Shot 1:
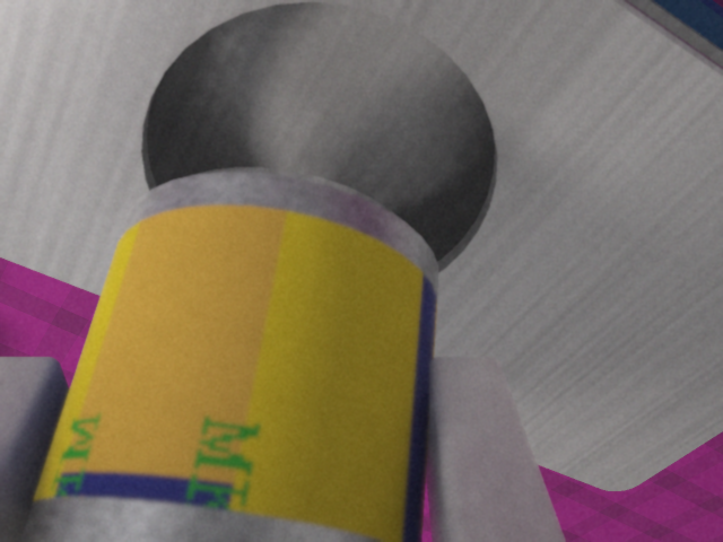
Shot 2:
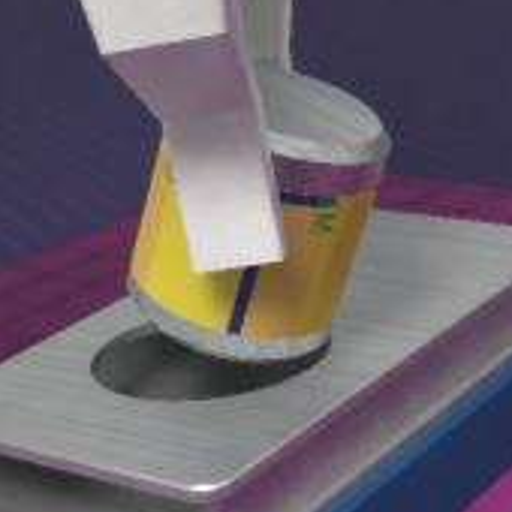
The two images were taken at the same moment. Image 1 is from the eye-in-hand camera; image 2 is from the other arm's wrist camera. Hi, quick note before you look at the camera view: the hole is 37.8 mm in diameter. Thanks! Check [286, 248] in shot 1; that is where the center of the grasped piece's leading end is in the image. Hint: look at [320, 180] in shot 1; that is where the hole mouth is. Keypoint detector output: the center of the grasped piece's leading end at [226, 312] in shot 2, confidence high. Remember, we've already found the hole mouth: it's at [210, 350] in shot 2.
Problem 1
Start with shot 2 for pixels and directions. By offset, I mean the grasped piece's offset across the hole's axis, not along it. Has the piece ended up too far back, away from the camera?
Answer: No
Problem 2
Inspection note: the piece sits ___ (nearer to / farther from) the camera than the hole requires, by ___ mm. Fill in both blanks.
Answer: Nearer to, 4 mm
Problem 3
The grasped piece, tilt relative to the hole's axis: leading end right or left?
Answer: left
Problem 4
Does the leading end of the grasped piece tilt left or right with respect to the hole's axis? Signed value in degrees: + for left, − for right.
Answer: 19.8
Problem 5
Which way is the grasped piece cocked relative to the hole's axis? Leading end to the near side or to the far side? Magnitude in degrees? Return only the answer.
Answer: 9.5° to the far side
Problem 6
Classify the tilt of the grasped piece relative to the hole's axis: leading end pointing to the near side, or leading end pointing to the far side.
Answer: far side
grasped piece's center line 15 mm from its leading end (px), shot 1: [260, 388]
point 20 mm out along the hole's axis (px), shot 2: [195, 227]
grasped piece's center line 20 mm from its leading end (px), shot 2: [260, 195]
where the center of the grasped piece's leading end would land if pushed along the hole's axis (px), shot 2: [231, 356]
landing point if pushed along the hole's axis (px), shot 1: [293, 208]
